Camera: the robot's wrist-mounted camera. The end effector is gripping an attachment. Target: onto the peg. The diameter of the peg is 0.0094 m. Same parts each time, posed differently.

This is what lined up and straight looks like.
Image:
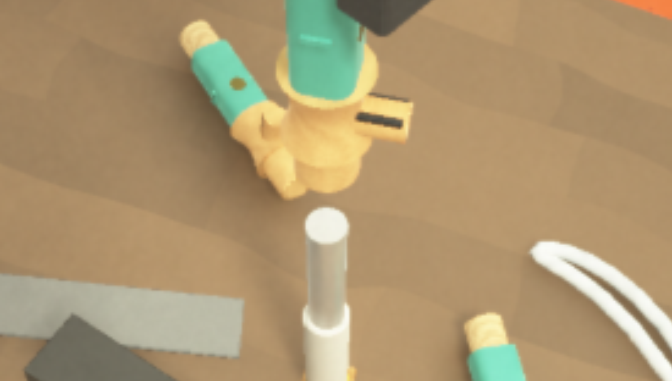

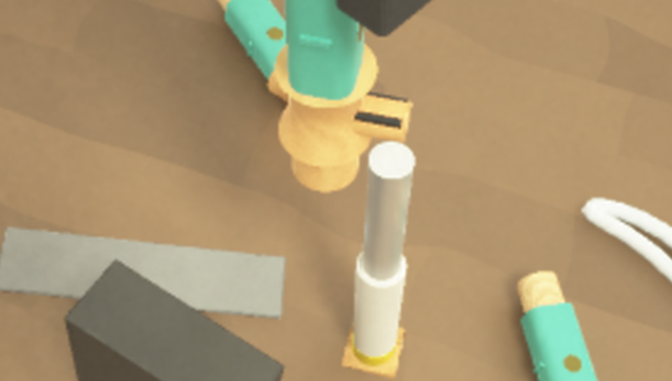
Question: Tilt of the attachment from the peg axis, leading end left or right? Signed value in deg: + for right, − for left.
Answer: 0

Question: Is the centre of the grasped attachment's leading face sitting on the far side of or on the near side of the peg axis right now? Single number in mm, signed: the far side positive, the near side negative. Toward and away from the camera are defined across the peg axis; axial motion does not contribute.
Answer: -3.8
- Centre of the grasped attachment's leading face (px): (325, 164)

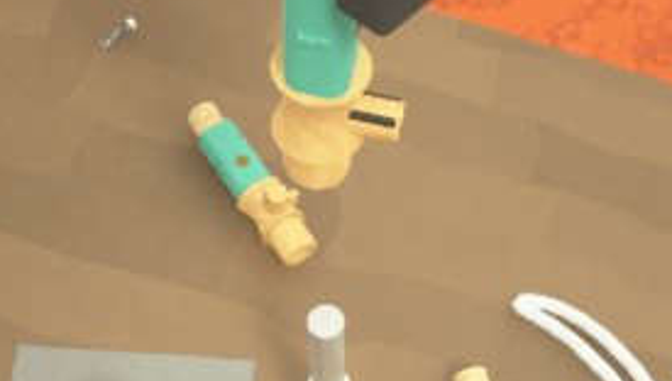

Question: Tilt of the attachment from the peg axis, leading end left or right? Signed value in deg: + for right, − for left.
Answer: -3

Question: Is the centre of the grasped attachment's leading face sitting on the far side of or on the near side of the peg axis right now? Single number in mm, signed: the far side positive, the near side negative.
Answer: 4.9
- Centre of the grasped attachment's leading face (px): (316, 161)

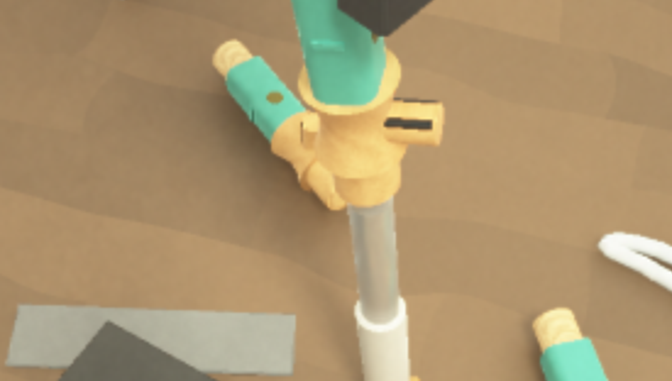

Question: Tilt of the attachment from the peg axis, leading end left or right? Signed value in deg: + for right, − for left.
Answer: 3

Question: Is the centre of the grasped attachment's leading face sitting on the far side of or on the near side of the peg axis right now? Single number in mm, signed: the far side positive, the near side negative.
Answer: 0.0
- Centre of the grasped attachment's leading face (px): (367, 180)

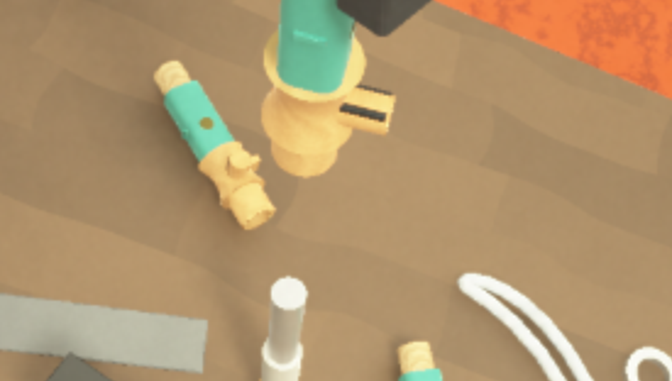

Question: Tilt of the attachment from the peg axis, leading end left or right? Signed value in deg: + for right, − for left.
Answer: 0

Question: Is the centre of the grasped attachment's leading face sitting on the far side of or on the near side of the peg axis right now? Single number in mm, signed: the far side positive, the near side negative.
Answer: 0.0
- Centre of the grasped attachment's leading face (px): (304, 148)

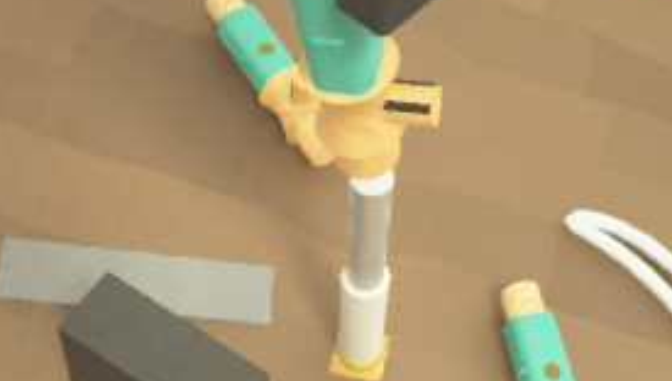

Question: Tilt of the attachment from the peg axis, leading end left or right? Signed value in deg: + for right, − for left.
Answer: 9

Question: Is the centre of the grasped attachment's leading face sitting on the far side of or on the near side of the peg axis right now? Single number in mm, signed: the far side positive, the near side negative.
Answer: -2.2
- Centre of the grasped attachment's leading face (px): (367, 152)
